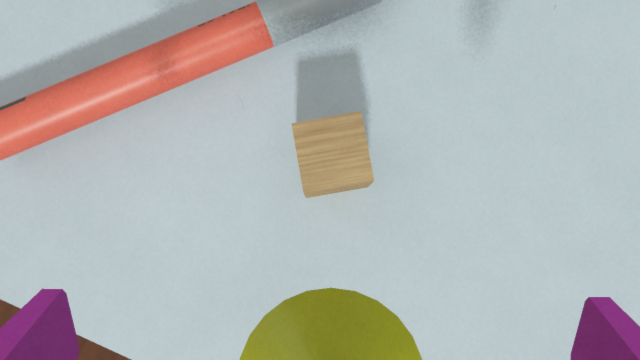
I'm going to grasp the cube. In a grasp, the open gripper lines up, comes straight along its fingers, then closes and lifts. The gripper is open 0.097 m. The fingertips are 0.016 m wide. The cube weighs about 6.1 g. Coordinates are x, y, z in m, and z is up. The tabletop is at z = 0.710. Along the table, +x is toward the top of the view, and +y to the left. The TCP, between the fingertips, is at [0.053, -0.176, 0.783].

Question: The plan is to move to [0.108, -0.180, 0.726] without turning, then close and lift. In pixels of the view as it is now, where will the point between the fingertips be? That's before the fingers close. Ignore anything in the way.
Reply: [334, 114]

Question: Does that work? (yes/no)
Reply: yes

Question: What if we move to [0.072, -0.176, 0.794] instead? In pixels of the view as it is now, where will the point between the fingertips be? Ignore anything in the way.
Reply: [323, 224]

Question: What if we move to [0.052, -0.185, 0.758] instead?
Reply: [360, 312]

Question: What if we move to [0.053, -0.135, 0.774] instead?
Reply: [127, 316]

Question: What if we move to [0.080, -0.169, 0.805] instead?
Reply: [274, 169]
